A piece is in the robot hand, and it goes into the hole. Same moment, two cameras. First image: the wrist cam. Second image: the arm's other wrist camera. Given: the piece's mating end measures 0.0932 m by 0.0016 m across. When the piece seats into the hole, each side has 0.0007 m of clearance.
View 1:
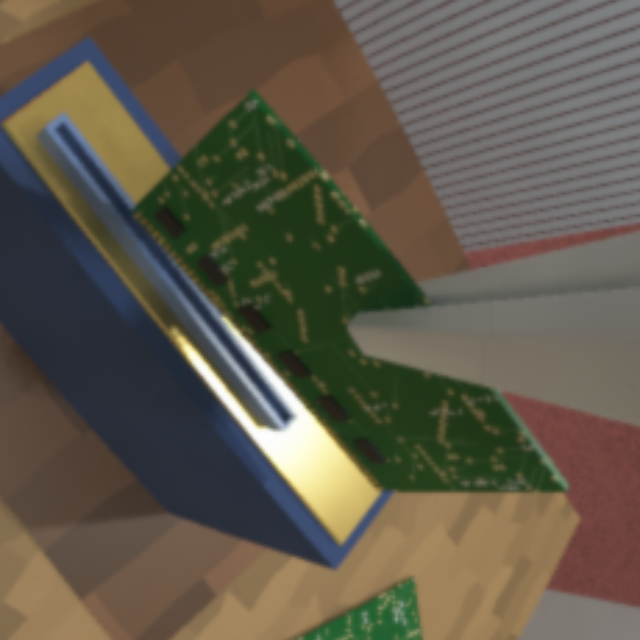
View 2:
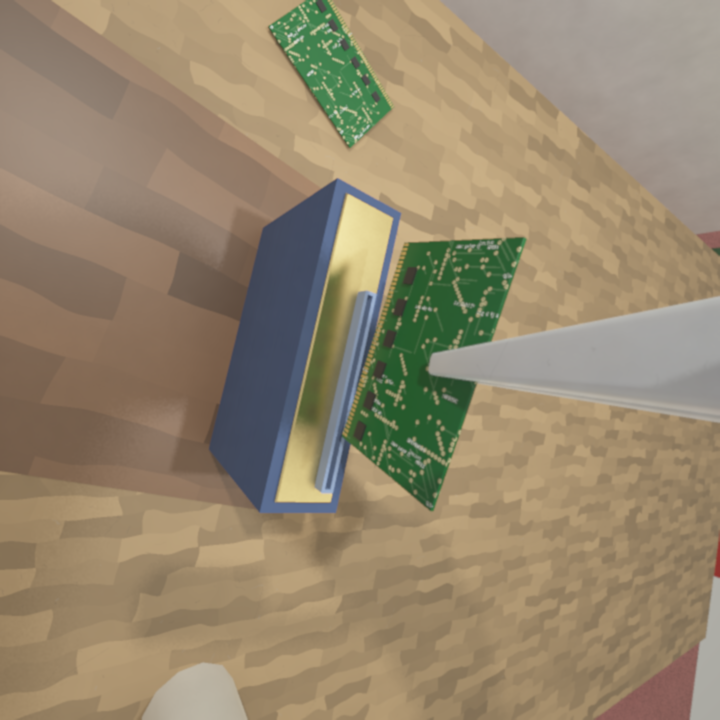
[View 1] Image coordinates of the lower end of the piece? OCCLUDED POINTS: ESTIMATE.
[262, 357]

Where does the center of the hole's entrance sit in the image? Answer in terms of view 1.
[180, 281]

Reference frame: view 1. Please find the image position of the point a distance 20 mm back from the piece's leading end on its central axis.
[304, 344]

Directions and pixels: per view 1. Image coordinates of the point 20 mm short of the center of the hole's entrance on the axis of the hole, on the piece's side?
[222, 272]

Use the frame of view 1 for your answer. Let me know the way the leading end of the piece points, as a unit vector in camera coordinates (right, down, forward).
[-0.40, 0.20, 0.90]

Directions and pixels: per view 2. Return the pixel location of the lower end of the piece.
[373, 341]

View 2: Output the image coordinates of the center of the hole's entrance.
[349, 390]

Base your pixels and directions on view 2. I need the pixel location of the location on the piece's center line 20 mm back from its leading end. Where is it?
[399, 350]

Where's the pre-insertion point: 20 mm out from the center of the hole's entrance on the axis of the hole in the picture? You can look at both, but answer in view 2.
[373, 397]

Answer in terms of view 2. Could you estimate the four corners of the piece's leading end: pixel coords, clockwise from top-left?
[402, 247], [404, 248], [345, 432], [342, 431]

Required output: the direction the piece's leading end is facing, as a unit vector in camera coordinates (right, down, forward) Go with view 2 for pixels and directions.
[-0.50, -0.22, 0.84]

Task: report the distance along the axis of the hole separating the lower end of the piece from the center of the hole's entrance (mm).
11

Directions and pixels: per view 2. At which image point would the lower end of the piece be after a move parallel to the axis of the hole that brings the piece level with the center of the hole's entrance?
[361, 340]

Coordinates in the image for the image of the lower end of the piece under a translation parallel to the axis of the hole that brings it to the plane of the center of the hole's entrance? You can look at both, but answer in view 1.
[238, 357]

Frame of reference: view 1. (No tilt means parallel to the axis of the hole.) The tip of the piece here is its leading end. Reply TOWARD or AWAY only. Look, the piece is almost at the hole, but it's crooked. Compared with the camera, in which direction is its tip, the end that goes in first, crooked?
AWAY

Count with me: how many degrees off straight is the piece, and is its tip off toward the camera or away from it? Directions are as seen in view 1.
6 degrees, away from the camera.

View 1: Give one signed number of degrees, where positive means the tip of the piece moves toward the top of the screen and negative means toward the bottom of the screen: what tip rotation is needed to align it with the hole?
7

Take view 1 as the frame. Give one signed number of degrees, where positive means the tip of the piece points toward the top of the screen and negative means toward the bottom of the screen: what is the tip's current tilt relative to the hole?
-7

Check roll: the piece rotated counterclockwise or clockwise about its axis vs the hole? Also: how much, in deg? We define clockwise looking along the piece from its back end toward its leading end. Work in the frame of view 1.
0°

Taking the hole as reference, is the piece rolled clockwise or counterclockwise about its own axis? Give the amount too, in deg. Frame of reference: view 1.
0°

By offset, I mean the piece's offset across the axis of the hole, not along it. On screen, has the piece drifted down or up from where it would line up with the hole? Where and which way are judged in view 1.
Down

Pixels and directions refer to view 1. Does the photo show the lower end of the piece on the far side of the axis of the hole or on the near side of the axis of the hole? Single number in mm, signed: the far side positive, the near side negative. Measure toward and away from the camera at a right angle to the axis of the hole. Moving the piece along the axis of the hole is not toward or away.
14
